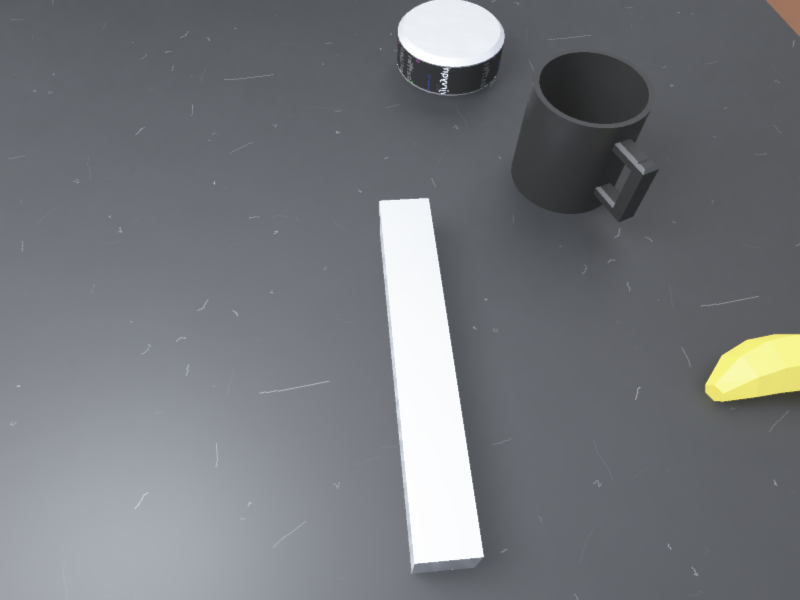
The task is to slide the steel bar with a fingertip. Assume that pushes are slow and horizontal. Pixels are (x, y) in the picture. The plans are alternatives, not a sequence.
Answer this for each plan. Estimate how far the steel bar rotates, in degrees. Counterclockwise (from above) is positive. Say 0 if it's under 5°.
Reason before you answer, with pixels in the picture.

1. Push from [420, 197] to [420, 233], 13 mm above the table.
Center of mass: [421, 361]
The line of the push goes through the center of mass.
That leaves almost no lever to turn it.
Answer: 0

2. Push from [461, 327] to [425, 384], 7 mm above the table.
Center of mass: [421, 361]
Looking along the push, its line passes 7 mm left of the center of mass.
The fingertip meets that side 53° from head-on, so it slides along it, and the force ends up near the center of mass.
Answer: 0
